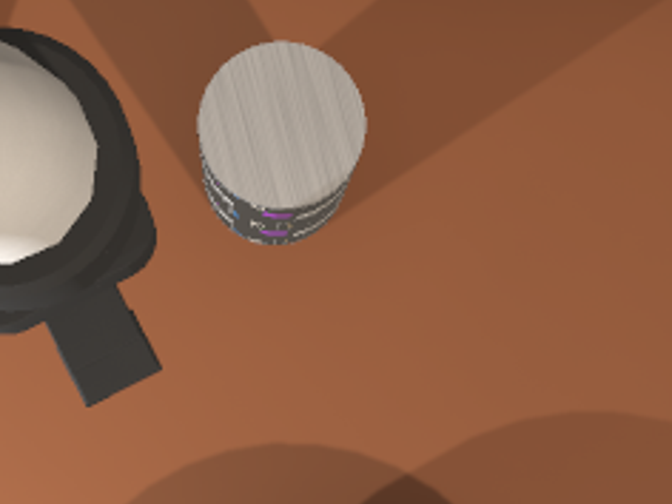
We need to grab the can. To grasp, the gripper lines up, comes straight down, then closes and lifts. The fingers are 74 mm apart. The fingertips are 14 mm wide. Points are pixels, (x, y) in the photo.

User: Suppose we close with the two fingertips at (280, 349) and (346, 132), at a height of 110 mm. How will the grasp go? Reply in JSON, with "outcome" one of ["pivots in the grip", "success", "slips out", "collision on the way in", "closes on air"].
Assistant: {"outcome": "collision on the way in"}
